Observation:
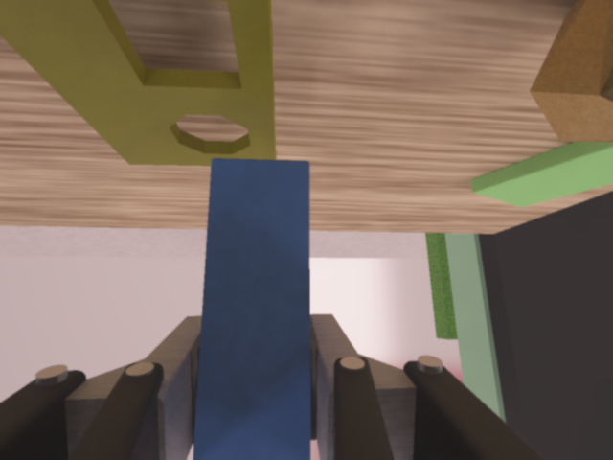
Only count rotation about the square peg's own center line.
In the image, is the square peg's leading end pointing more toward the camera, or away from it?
Away
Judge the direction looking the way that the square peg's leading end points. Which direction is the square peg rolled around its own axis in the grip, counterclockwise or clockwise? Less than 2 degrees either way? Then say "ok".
ok
